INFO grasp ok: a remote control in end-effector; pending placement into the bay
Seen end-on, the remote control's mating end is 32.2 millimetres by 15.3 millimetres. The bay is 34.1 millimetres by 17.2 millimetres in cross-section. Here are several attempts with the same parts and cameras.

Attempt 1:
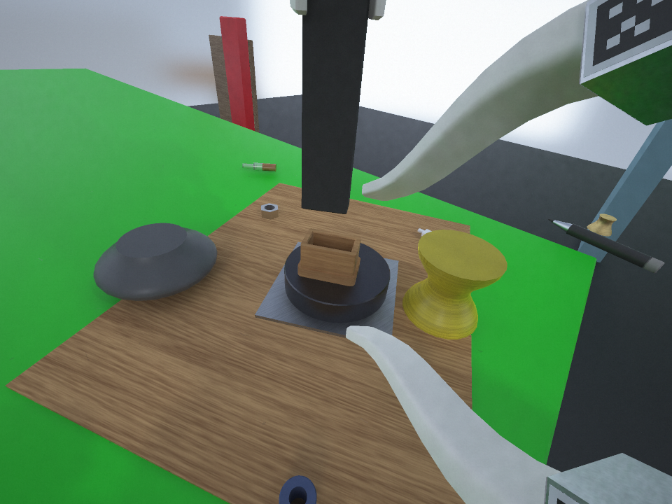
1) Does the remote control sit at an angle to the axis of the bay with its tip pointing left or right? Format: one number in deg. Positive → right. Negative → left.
0
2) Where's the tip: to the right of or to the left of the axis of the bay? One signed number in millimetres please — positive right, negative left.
-6.1
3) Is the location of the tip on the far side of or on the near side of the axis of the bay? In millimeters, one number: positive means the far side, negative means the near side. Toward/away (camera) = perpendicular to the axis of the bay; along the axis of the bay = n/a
1.4
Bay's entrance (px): (331, 241)
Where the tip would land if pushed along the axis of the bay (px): (323, 239)

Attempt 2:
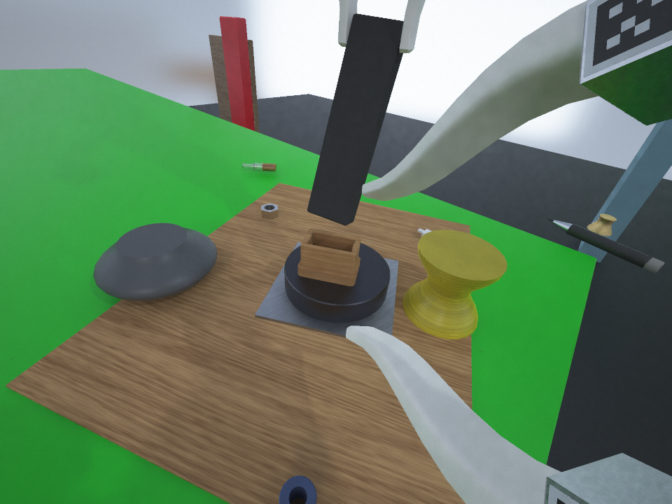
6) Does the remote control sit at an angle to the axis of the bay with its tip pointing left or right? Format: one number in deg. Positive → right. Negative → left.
-11
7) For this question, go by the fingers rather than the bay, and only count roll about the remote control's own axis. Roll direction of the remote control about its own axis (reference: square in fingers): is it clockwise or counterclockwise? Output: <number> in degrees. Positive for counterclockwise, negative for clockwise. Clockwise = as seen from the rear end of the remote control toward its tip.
0
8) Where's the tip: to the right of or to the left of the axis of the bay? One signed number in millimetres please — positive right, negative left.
-2.4
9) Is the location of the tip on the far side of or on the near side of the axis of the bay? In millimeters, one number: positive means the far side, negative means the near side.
2.0
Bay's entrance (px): (331, 241)
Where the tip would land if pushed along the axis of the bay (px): (328, 239)

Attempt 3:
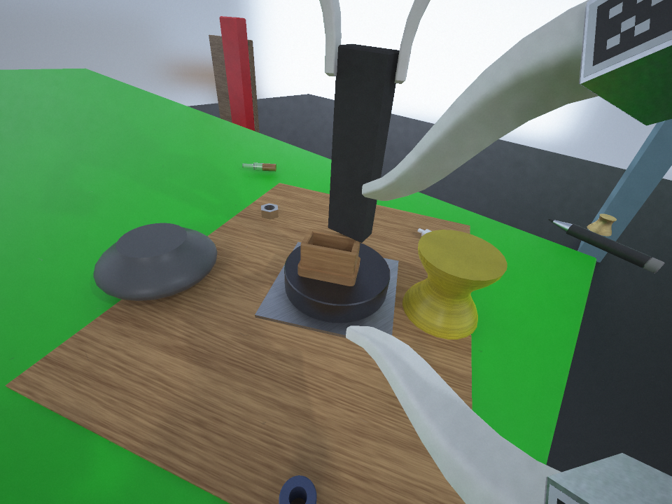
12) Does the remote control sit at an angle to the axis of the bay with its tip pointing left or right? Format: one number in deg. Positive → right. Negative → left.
1
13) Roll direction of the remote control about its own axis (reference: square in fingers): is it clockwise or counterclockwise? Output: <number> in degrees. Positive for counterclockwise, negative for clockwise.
-22
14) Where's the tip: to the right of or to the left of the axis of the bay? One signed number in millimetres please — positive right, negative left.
13.4
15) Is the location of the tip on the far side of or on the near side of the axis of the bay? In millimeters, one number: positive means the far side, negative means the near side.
14.6
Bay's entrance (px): (331, 241)
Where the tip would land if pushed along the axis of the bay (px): (349, 232)

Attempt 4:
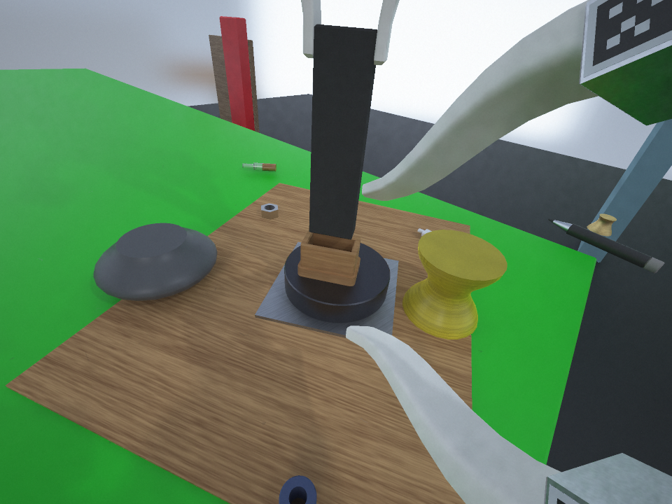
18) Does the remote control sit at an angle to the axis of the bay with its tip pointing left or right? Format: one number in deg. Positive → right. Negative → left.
0
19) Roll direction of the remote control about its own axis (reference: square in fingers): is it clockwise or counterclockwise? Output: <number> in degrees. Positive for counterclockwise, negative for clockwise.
0
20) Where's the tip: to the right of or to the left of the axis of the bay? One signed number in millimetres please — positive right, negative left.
0.0
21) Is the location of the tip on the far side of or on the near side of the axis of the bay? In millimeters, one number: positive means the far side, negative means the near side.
0.0
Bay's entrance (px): (331, 241)
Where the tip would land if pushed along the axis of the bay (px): (331, 241)

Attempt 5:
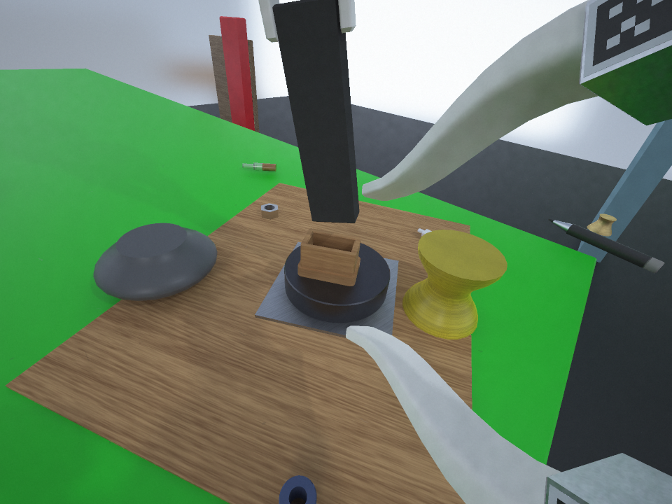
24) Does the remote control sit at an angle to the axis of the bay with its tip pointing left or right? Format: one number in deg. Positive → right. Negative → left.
11
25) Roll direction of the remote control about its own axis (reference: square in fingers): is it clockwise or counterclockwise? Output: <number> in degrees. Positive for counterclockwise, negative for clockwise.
-5
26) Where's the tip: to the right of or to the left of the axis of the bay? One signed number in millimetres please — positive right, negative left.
2.0
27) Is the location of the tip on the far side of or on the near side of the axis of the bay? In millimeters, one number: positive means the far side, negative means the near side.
1.3
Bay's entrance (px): (331, 241)
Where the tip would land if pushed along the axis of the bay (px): (334, 240)
